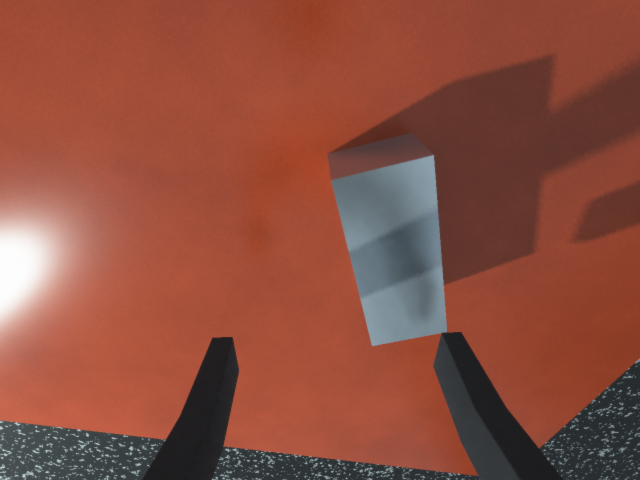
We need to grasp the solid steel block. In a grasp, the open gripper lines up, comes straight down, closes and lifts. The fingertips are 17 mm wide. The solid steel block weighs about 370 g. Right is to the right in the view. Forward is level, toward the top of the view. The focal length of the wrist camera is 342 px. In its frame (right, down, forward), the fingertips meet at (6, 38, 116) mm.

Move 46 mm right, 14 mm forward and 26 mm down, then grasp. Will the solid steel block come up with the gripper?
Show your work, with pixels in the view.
Open fingertips: (365, 272) and (541, 269)
Their height above the table: 10 mm
Way in: a finger hits the solid steel block at (368, 314).
Answer: No.

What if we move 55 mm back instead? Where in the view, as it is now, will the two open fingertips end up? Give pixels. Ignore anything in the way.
(253, 443) and (413, 439)

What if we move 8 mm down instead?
(241, 336) and (431, 332)
